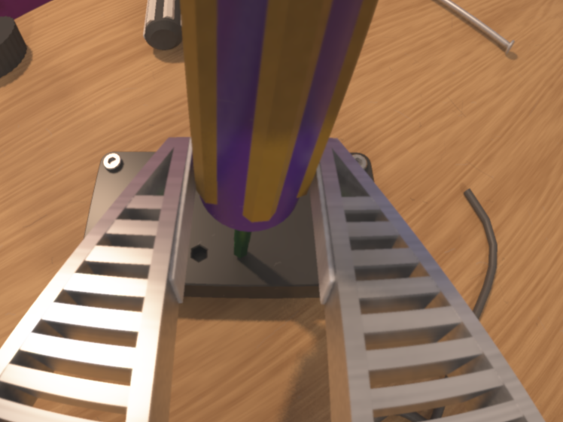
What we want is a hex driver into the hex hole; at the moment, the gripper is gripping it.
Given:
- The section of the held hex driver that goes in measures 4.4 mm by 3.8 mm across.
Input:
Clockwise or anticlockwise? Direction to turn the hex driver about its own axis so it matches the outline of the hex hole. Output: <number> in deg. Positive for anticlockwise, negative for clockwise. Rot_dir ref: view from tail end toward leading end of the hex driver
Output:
0
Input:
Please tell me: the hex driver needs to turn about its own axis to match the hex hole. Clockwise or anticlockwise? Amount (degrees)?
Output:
0°
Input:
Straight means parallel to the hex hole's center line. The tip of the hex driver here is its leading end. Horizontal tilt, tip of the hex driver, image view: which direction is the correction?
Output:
Right
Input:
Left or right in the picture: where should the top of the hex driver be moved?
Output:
Left
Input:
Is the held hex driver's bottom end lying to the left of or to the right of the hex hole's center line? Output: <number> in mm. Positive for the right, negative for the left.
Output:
12
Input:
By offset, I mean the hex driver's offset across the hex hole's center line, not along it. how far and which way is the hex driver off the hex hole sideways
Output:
12 mm right
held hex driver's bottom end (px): (240, 251)
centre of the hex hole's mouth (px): (199, 253)
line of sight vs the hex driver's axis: 20°
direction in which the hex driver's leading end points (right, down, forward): [-0.05, 0.54, 0.84]
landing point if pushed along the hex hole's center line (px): (240, 253)
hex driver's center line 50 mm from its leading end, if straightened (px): (233, 157)
